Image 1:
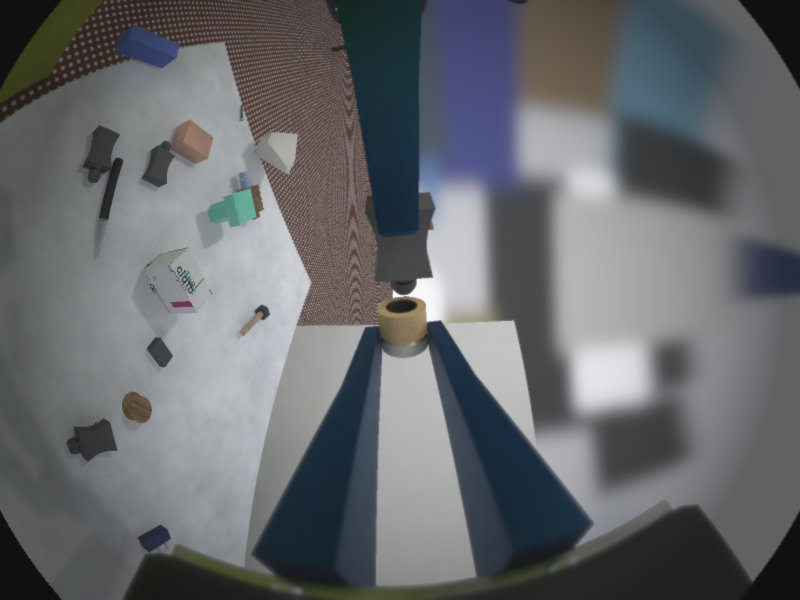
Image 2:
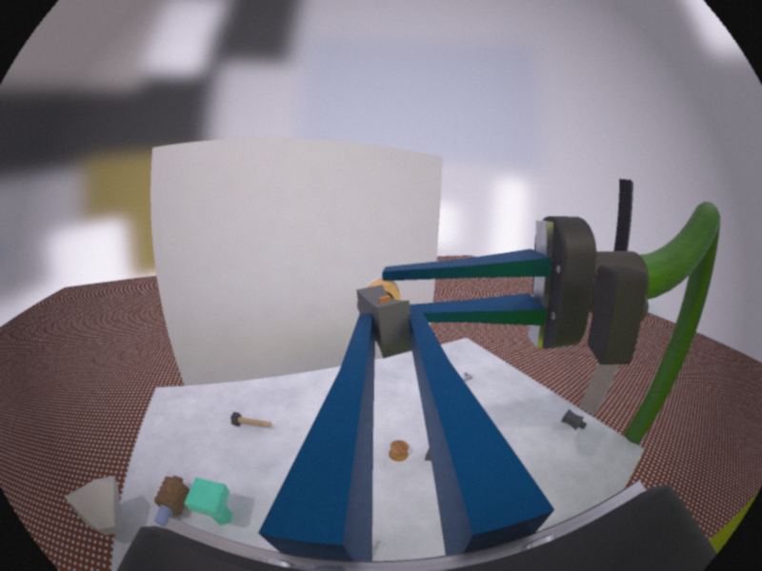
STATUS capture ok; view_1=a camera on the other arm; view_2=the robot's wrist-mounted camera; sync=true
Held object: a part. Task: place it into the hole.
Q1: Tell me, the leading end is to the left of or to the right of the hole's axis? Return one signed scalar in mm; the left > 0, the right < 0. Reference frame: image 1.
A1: -2.0
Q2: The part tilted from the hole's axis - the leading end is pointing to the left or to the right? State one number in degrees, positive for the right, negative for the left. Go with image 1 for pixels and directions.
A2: -1.3
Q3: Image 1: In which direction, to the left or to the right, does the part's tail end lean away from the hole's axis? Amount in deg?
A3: Right, 1.3 degrees
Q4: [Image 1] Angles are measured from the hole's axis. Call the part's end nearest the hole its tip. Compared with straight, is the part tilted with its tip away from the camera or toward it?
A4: It's tilted with its tip away from the camera.
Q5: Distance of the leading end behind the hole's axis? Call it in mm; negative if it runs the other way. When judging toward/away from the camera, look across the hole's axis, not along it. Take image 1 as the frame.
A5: 11.3
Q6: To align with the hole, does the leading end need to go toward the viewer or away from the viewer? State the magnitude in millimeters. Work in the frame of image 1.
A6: Toward, 11.3 mm
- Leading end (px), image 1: (403, 288)
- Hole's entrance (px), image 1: (401, 306)
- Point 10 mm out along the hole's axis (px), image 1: (399, 286)
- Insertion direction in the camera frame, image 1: [0.08, 0.91, 0.40]
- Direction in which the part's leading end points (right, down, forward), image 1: [0.05, 0.71, 0.70]
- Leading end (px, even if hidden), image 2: (365, 303)
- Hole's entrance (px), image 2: (383, 302)
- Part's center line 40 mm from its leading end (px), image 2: (389, 324)
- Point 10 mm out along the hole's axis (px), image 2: (383, 307)
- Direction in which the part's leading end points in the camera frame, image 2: [-0.36, -0.21, 0.91]
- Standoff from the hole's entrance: 4.5 mm
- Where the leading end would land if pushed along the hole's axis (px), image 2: (365, 300)
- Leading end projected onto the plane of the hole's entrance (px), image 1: (404, 296)
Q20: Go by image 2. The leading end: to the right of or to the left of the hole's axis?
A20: Left
